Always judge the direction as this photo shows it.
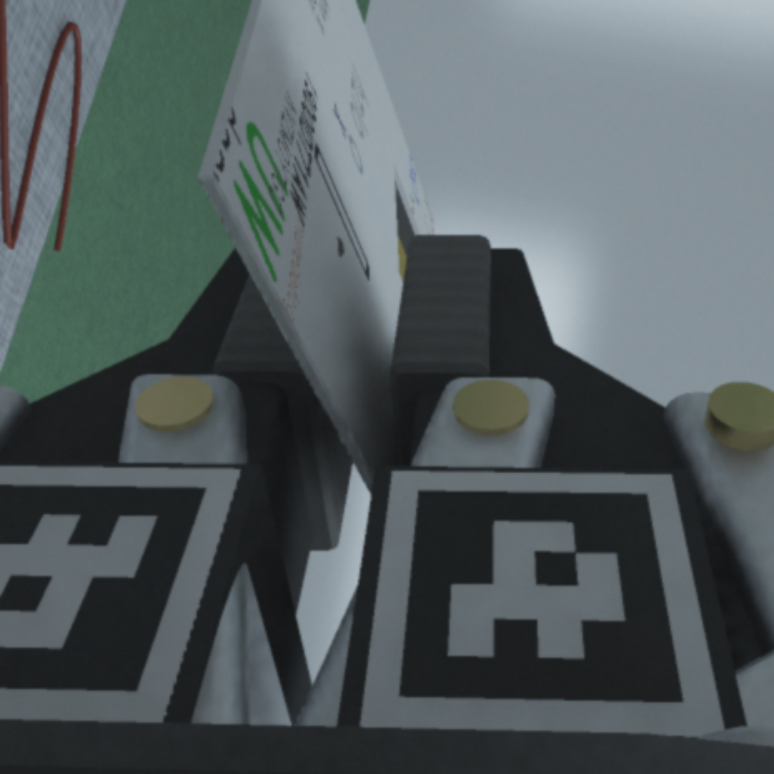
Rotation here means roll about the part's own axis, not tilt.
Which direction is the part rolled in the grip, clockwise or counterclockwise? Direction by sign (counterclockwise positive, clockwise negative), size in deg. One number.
15
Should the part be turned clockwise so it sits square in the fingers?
yes
